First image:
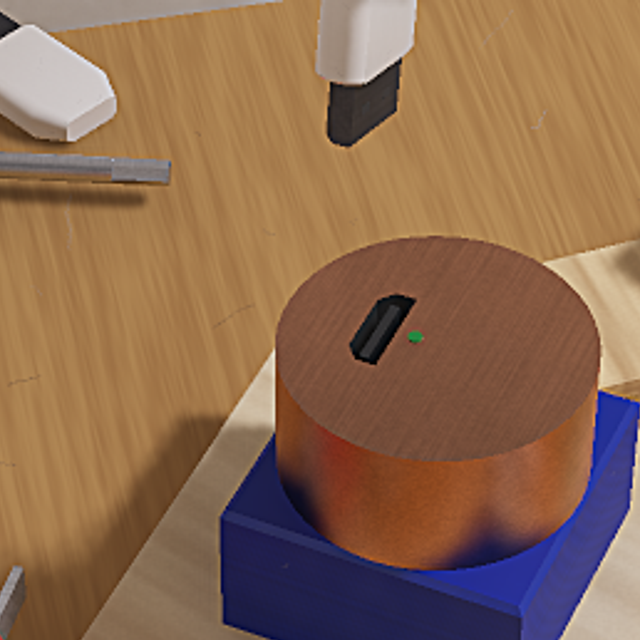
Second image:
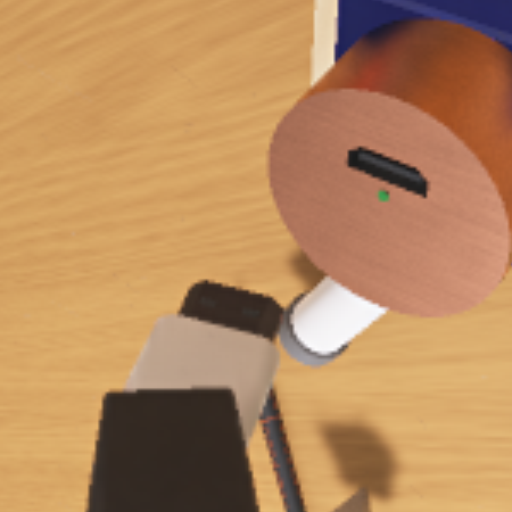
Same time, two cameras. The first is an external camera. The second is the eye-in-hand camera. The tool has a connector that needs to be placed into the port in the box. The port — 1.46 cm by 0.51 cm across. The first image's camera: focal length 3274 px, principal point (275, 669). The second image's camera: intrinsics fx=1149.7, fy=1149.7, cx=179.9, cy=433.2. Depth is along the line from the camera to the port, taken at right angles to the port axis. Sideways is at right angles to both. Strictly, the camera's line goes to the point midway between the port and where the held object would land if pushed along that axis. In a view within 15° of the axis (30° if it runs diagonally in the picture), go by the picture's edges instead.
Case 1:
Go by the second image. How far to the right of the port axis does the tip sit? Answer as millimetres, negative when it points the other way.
-4.2
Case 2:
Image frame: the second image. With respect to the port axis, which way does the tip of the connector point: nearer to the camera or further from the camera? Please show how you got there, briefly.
If it were straight, the connector would be seen about 56° from end-on
It's seen about 47° from end-on
Its rear end leans 56 - 47 = 9° nearer to the camera, so its tip points further from the camera
So: Further
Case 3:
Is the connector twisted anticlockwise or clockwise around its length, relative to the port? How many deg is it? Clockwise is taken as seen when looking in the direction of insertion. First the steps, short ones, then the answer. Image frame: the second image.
Across its tip, its midline runs from (191, 286) to (284, 309)
Matched to the port, that would run from (191, 288) to (284, 308)
So it's rolled about 3° clockwise
So: Clockwise, 3°
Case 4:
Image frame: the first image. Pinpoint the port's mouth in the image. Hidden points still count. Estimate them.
(379, 327)
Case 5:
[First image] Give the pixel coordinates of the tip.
(357, 126)
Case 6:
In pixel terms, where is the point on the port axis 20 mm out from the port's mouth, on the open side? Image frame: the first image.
(382, 217)
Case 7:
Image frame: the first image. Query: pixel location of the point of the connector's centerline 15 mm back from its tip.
(368, 17)
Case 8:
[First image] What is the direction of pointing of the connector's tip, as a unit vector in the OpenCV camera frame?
[-0.07, 0.83, 0.55]
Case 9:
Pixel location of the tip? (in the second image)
(237, 298)
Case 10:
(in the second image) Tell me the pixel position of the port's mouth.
(387, 169)
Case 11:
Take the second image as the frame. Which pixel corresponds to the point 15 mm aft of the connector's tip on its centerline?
(205, 372)
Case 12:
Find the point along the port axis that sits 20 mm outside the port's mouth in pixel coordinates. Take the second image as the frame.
(322, 245)
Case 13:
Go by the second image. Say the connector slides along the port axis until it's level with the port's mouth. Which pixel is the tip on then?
(368, 151)
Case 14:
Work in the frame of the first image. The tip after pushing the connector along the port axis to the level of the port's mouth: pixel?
(354, 339)
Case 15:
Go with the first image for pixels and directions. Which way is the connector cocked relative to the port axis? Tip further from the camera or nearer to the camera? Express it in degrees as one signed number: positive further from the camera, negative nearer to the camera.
-16
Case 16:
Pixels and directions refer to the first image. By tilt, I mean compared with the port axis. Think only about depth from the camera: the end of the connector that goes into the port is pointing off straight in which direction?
Toward the camera
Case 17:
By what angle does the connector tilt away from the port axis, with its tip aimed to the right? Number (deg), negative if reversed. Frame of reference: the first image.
-4
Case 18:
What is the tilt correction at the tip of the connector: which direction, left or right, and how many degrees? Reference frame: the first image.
Right, 4°
